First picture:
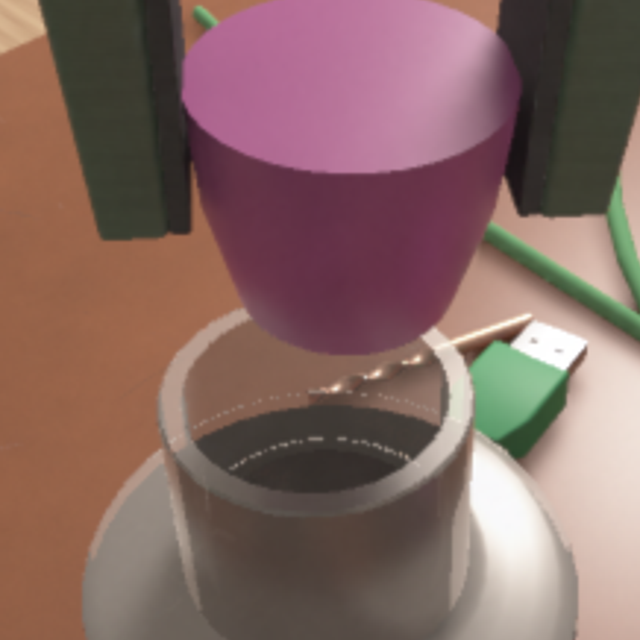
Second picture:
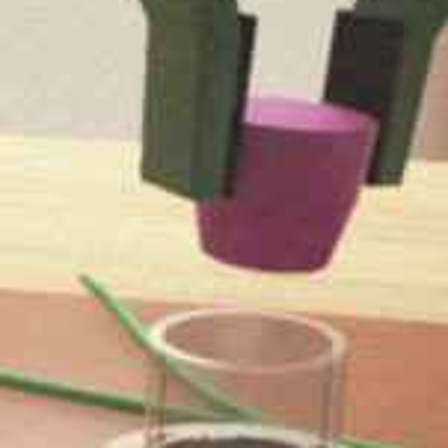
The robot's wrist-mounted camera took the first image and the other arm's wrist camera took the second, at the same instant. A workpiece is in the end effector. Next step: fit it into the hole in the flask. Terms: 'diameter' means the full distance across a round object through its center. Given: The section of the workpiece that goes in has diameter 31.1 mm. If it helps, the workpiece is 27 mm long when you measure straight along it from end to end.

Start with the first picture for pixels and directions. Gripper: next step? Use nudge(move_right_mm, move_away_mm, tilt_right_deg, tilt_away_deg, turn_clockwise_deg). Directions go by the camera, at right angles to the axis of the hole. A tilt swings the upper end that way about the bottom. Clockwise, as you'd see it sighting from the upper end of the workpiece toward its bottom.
nudge(-4.3, -1.7, -2, 5, 0)

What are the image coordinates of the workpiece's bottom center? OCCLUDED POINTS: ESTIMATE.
[345, 276]

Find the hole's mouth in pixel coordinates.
[314, 389]

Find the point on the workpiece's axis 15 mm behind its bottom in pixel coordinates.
[347, 169]

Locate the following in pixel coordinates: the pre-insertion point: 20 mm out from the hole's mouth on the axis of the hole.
[305, 254]

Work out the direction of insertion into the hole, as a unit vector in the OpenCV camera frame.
[0.08, 0.82, 0.56]

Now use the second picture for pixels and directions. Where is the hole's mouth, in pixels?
[246, 337]

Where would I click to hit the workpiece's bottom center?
[263, 253]

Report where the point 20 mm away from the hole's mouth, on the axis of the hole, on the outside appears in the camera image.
[252, 234]

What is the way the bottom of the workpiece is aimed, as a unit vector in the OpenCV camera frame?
[-0.08, 0.93, 0.35]

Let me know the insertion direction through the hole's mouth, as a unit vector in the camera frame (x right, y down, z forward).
[-0.01, 0.95, 0.30]

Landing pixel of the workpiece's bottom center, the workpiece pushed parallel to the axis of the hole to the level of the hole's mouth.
[259, 331]

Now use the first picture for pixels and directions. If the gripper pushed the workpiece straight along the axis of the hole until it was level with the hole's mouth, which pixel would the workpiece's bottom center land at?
[349, 378]

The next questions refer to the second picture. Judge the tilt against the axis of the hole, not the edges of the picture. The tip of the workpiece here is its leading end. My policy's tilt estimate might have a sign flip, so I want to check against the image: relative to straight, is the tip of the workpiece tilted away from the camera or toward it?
The tip is tilted away from the camera.

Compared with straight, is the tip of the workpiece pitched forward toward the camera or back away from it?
The tip is pitched back away from the camera.
